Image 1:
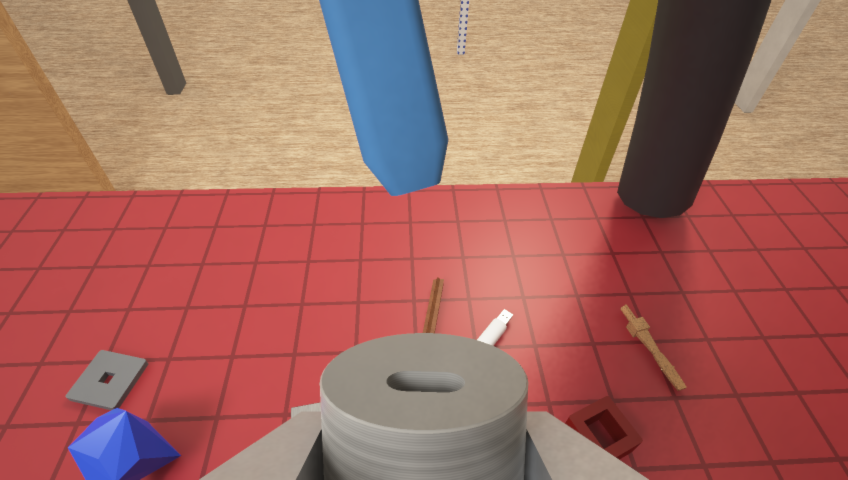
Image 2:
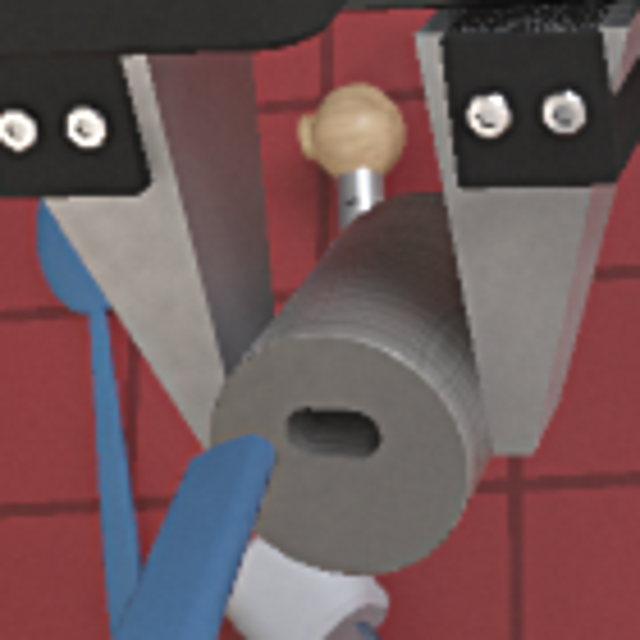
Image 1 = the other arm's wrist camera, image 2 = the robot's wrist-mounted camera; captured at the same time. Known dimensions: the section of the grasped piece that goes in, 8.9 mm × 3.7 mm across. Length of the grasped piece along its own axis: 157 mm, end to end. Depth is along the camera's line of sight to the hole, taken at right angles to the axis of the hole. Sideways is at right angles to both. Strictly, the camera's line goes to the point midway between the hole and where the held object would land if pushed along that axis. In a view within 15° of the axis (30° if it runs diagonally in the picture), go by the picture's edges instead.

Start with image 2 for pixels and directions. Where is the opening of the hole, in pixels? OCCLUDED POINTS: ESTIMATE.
(332, 433)
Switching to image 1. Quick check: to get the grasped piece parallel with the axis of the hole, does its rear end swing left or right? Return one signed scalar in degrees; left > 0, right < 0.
-13
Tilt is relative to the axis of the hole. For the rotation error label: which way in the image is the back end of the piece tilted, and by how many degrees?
Left, 13°
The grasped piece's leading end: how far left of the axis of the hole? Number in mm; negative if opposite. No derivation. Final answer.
1
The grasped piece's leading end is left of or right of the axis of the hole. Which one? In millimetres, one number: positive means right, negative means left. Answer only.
-1
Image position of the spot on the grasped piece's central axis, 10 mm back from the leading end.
(391, 89)
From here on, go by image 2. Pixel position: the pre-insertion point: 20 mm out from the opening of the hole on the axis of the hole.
(272, 524)
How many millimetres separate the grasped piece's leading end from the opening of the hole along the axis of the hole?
28 mm
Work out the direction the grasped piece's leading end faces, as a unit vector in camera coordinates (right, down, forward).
[-0.02, -0.20, 0.98]
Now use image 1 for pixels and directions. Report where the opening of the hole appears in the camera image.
(425, 381)
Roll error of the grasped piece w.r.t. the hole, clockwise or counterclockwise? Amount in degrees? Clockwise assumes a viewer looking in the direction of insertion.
17° counterclockwise
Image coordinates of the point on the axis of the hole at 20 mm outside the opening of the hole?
(425, 241)
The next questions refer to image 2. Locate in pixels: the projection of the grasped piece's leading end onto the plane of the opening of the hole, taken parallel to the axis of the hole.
(326, 327)
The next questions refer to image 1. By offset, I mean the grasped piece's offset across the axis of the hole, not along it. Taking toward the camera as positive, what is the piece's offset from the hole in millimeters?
13 mm
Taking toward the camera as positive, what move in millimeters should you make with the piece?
-13 mm
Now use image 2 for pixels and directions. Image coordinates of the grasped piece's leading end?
(236, 449)
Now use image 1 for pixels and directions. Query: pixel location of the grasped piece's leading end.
(415, 188)
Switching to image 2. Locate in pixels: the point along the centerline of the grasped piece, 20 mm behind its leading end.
(206, 528)
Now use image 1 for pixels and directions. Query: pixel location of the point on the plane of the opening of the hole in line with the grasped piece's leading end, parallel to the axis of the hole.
(416, 435)
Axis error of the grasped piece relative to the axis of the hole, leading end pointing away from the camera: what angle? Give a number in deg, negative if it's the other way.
7
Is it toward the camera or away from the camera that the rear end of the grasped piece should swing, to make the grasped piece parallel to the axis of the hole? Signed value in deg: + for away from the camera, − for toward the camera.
7
